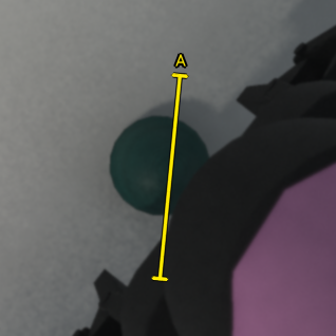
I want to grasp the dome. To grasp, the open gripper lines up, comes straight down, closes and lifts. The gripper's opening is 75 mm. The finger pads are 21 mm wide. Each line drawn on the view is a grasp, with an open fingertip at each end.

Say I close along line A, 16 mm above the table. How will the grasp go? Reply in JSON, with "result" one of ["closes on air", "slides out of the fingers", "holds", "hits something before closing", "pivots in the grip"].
{"result": "slides out of the fingers"}
